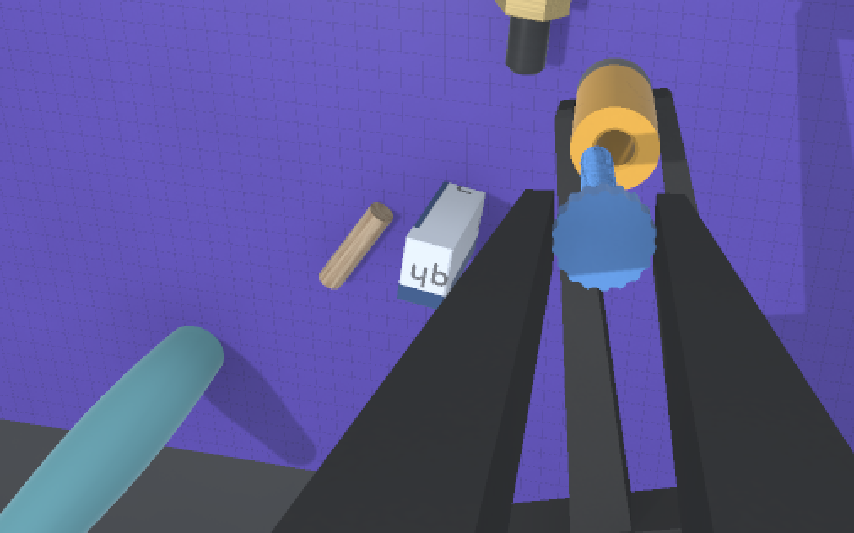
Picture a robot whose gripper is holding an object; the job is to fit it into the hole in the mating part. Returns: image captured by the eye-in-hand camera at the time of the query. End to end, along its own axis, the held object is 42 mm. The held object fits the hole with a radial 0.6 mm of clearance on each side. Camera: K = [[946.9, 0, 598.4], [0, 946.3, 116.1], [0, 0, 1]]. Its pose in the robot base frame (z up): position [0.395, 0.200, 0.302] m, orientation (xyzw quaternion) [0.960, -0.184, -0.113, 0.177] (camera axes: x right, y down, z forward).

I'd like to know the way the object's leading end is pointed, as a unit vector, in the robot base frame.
[-0.23, -0.09, -0.97]
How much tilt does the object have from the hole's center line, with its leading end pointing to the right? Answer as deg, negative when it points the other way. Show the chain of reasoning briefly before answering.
Leading end at [596, 161]
30 mm back along its center line: [601, 214]
If it were straight, that would be at [593, 236]
The difference has a component of 8.2 px to the right
At about 6.73 px/mm, that's 8.2 / 6.73 = 1.2 mm
Its tail end leans asin(1.2 / 30) = 2° that way, so its leading end points to the left
So: -2
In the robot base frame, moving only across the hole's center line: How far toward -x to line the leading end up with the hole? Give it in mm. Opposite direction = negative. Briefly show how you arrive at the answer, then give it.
Move to the right ≈ 3.4 mm, along [0.90, -0.41, -0.14]
Move further from the camera ≈ -0.1 mm, along [-0.40, -0.91, 0.06]
x: 3.4 × 0.9 + -0.1 × -0.4 = 3.1 mm
So: -3.1
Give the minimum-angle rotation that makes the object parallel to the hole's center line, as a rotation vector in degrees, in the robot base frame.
[5, -5, -1]
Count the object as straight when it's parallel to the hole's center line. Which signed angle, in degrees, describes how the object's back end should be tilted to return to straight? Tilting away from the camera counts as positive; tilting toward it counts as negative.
+7°
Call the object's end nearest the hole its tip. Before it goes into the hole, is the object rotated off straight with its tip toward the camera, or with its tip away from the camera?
It's rotated with its tip away from the camera.
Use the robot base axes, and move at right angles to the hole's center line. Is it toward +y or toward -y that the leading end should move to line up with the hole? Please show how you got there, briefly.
Move to the right ≈ 3.4 mm, along [0.90, -0.41, -0.14]
Move further from the camera ≈ -0.1 mm, along [-0.40, -0.91, 0.06]
y: 3.4 × -0.41 + -0.1 × -0.91 = -1.3 mm
So: -y
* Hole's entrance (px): [615, 149]
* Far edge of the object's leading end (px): [596, 176]
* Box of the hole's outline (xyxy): [595, 131, 634, 167]
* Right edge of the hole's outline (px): [634, 149]
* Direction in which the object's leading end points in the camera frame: [-0.03, -0.22, 0.98]
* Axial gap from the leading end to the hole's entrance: 5.7 mm
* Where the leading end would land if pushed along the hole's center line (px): [596, 149]
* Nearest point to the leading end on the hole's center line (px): [615, 161]
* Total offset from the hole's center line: 3.4 mm
